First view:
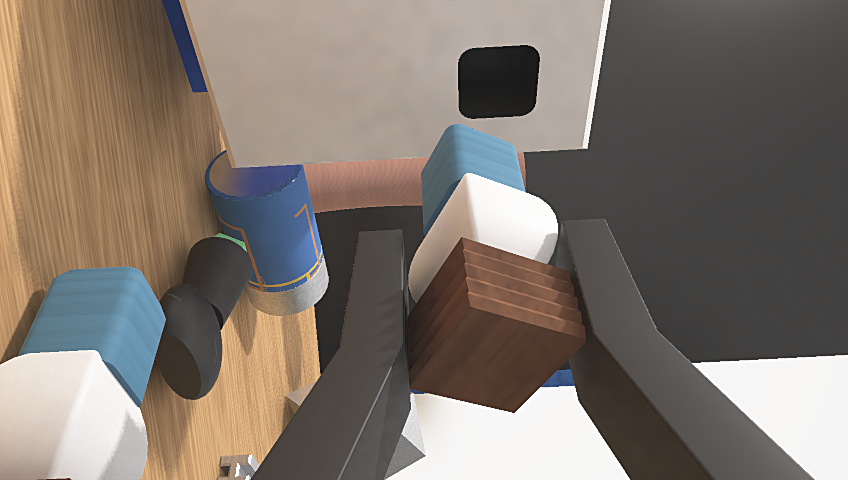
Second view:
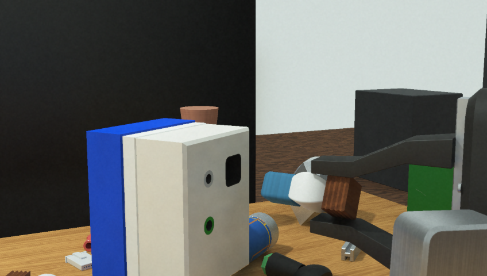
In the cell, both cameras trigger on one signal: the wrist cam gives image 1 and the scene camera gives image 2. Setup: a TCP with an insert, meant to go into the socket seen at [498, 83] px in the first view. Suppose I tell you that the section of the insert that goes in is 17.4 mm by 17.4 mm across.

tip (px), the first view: [466, 157]
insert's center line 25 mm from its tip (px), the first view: [476, 231]
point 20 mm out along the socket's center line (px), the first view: [508, 129]
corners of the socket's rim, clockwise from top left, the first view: [457, 48], [541, 44], [535, 115], [458, 119]
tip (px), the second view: [267, 186]
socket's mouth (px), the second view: [233, 170]
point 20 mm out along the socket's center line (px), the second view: [260, 173]
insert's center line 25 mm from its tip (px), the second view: [303, 191]
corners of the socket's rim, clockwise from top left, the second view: [225, 157], [241, 152], [241, 182], [225, 188]
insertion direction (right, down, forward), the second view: [-0.86, -0.07, 0.50]
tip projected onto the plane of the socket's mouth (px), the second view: [237, 182]
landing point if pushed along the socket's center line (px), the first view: [459, 104]
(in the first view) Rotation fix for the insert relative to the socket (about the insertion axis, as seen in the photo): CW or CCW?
CCW
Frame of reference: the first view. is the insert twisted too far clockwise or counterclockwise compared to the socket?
clockwise
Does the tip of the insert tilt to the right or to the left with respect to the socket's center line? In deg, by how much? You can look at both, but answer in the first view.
0 degrees
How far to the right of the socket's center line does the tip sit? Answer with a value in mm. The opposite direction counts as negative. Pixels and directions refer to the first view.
-10.3
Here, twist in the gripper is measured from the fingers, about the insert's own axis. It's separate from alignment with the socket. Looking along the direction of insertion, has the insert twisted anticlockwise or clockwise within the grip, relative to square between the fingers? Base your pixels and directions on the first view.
clockwise
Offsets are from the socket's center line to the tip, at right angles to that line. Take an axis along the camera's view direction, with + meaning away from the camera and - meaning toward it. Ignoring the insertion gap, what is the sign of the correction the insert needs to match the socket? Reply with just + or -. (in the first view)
-
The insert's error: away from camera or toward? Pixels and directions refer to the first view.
Away from the camera.
